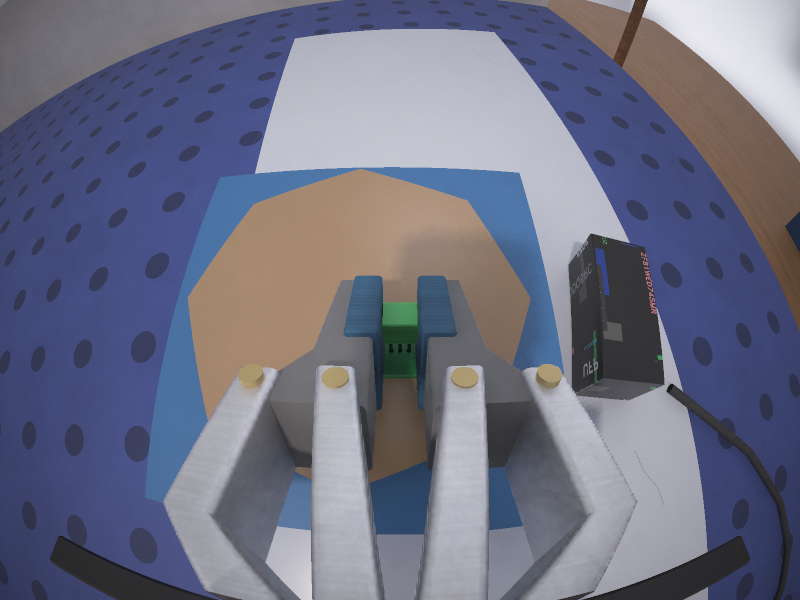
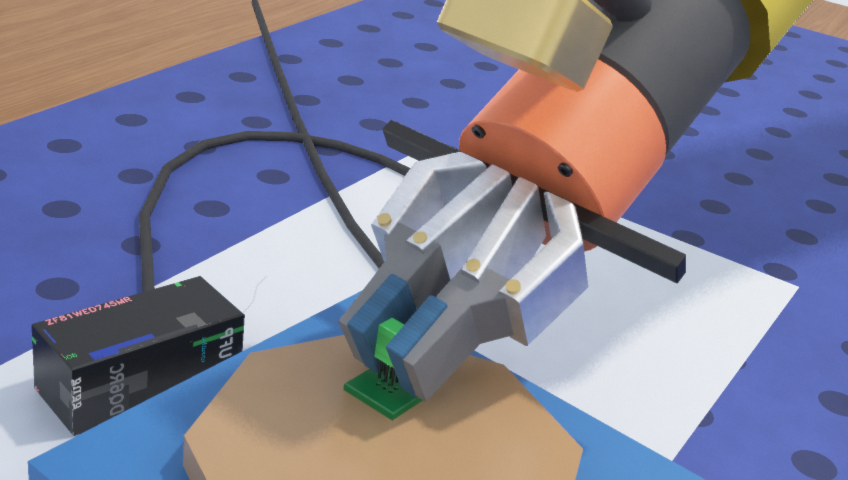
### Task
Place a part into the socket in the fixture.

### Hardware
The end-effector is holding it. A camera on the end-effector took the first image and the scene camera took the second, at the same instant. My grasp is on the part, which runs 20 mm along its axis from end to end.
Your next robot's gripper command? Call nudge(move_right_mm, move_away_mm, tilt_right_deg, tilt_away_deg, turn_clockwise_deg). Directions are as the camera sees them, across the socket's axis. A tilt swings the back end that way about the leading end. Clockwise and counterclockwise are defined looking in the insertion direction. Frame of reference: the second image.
nudge(0.0, 0.0, 0, 0, 0)
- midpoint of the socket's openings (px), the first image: [400, 346]
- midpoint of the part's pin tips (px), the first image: [400, 343]
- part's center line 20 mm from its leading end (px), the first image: [400, 314]
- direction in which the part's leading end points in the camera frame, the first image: [0.00, 0.45, 0.89]
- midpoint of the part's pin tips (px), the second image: [388, 379]
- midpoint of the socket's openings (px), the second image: [387, 386]
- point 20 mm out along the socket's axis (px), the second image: [394, 333]
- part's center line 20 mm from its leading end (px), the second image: [396, 327]
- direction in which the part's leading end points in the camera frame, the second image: [-0.14, 0.87, 0.48]
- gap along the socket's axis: 2 mm
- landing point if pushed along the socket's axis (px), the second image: [387, 386]
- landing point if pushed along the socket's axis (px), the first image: [400, 346]
